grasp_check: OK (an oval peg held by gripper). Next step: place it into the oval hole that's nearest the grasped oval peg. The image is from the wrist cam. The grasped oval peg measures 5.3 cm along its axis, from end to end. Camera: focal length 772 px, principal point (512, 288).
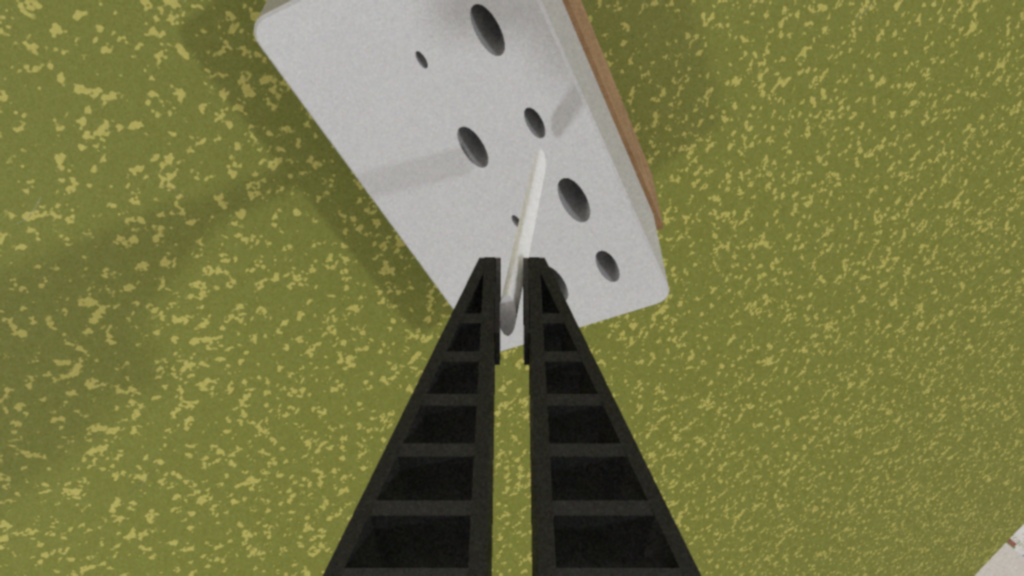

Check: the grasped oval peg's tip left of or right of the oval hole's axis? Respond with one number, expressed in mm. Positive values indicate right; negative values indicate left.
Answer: 1
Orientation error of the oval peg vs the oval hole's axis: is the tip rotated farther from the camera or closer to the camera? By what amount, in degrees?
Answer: 11° farther
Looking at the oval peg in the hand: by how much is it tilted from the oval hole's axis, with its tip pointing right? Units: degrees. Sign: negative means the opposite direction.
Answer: 6
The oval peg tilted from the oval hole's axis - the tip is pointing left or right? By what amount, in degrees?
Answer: 6° right
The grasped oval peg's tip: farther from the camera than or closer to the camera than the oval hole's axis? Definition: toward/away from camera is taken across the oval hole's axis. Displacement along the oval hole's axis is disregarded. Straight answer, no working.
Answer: Farther
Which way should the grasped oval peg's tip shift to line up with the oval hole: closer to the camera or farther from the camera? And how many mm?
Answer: 2 mm closer
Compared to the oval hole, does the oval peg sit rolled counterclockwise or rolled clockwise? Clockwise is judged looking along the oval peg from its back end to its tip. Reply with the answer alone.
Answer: Clockwise
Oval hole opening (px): (534, 123)
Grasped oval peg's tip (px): (539, 165)
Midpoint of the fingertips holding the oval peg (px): (511, 274)
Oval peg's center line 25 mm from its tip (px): (526, 224)
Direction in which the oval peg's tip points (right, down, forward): [0.12, -0.55, 0.83]
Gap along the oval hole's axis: 12 mm
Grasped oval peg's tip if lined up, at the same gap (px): (536, 156)
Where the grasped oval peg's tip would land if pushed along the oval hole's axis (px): (537, 132)
